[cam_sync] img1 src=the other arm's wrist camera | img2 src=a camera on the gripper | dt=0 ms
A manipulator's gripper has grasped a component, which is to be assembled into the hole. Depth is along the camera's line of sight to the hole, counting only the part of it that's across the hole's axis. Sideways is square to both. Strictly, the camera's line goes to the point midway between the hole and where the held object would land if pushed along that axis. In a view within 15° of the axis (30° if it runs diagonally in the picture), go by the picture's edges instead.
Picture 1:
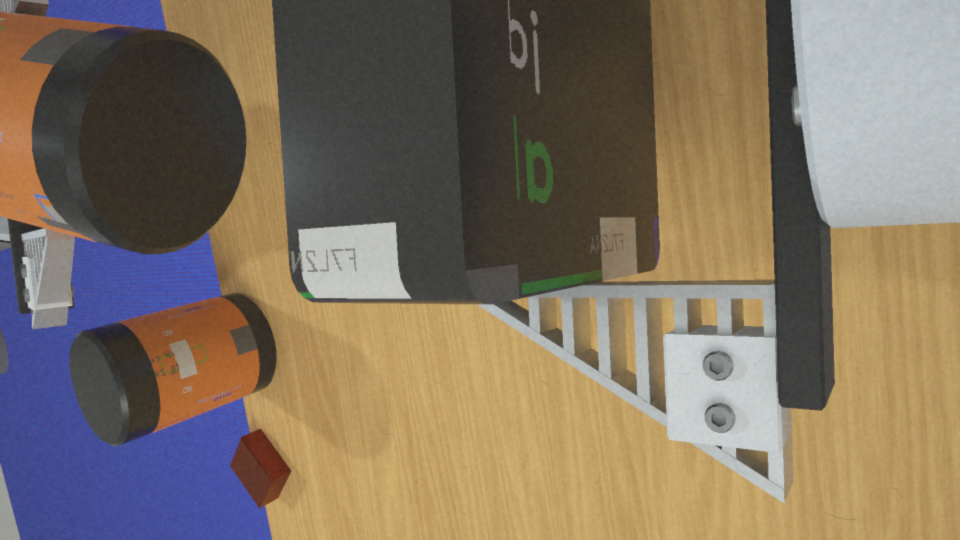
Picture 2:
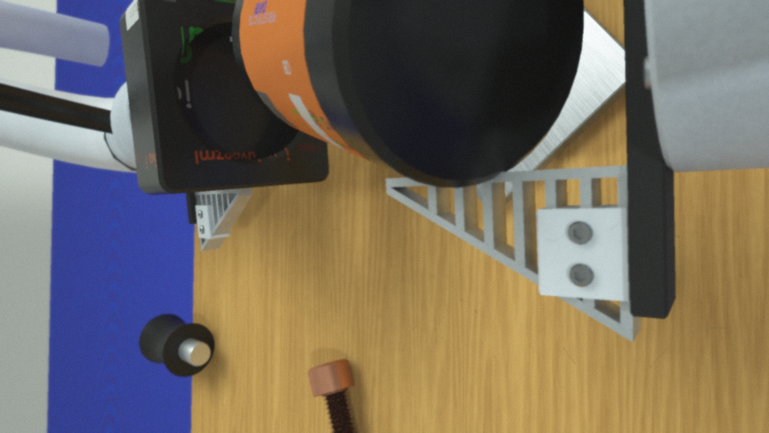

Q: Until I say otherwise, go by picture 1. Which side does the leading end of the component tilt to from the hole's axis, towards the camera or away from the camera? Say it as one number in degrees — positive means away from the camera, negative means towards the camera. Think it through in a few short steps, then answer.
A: Leading end at [174, 147]
50 mm back along its center line: [38, 121]
If it were straight, that would be at [74, 168]
The difference has a component of 22.1 px towards the camera
At about 3.6 px/mm, that's 22.1 / 3.6 = 6.1 mm
Its back end leans asin(6.1 / 50) = 7° that way, so its leading end points away from the camera
Final answer: +7
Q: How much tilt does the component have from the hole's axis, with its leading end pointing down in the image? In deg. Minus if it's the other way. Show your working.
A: Leading end at [174, 147]
50 mm back along its center line: [38, 121]
If it were straight, that would be at [74, 168]
The difference has a component of 52.2 px up in the image
At about 3.69 px/mm, that's 52.2 / 3.69 = 14.1 mm
Its back end leans asin(14.1 / 50) = 16° that way, so its leading end points down in the image
Final answer: +16
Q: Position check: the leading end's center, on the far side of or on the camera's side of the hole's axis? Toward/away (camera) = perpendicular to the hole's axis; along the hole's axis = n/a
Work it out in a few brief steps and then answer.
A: Picture 1: leading end at [174, 147], hole at [429, 94]
Picture 2: leading end at [322, 41], hole at [248, 91]
Let g be the gap along the axis, d the offset away from picture 1's camera, and s the offset downward in picture 1
s ≈ 0.4 mm
In picture 1 it looks 66.1 mm out along the axis: 0.82 g - 0.58 d = 66.1
In picture 2 it looks 27.0 mm out along the axis: 0.44 g + 0.72 d + 0.53 s = 27.0
Solving: g = 74.7 mm, d = -8.4 mm
Final answer: Camera's side
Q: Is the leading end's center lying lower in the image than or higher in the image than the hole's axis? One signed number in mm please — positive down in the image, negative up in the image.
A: +0.4
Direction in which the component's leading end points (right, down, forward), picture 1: [0.92, 0.21, -0.34]
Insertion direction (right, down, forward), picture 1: [0.84, -0.02, -0.54]
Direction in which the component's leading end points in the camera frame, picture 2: [-0.46, -0.28, 0.85]
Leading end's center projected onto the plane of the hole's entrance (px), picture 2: [229, 83]
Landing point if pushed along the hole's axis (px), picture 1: [403, 101]
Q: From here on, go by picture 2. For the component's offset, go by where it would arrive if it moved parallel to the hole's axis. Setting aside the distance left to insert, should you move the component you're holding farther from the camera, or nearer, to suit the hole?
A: Farther
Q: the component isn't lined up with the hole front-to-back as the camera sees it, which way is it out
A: forward, toward the camera
